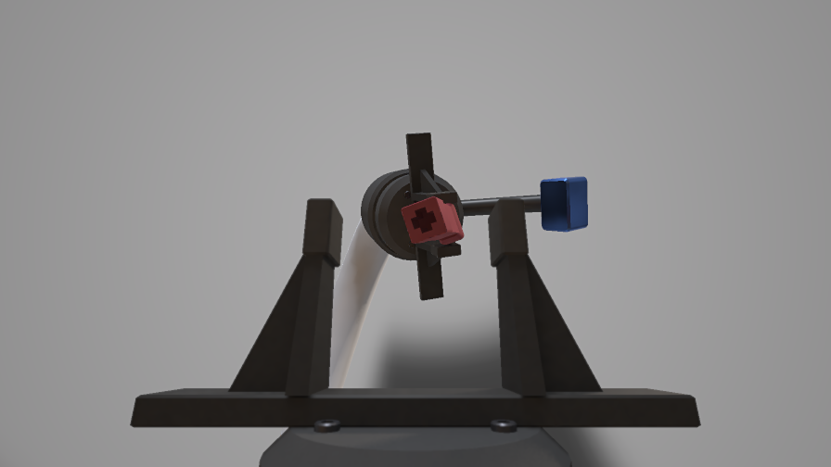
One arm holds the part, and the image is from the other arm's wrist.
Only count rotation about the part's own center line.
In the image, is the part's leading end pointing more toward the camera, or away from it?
Toward
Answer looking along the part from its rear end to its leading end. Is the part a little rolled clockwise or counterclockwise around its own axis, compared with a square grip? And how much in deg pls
Clockwise, 16°
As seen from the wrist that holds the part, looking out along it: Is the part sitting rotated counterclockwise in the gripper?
No
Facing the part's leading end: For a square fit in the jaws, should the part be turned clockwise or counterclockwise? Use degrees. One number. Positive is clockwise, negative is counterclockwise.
+16
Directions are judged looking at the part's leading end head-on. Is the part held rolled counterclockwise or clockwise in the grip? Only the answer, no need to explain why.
Counterclockwise
